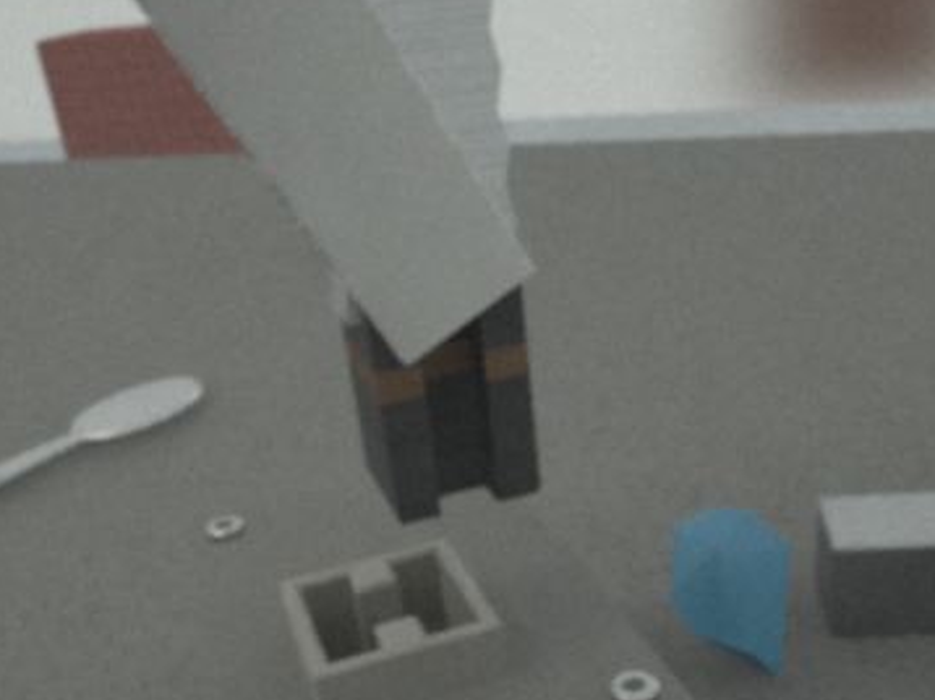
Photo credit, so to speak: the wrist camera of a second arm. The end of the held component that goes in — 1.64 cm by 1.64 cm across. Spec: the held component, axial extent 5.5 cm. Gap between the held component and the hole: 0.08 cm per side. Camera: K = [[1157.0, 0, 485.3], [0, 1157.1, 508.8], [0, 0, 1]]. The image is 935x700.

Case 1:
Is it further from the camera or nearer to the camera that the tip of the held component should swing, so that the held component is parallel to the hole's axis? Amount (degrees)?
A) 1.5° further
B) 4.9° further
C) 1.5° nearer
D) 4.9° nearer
A
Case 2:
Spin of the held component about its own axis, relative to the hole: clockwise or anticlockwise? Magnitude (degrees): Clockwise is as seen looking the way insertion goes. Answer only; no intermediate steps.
0.9° clockwise
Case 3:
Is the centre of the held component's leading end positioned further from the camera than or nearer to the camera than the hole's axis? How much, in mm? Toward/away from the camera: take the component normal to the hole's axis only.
2 mm further
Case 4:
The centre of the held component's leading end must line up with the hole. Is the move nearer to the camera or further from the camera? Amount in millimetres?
2 mm nearer
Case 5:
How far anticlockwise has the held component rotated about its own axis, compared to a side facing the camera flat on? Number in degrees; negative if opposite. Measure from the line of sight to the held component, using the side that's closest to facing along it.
13.0
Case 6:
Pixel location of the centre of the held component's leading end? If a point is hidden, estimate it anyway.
(450, 482)
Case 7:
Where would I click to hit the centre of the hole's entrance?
(385, 600)
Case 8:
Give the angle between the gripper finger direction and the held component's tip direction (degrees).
26.8
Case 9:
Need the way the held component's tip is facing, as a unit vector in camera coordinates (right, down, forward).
[0.11, 0.89, 0.45]
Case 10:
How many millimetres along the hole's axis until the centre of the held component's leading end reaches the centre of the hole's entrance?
13 mm
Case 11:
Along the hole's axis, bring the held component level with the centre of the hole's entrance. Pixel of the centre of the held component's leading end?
(464, 579)
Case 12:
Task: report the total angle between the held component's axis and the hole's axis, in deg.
1.6
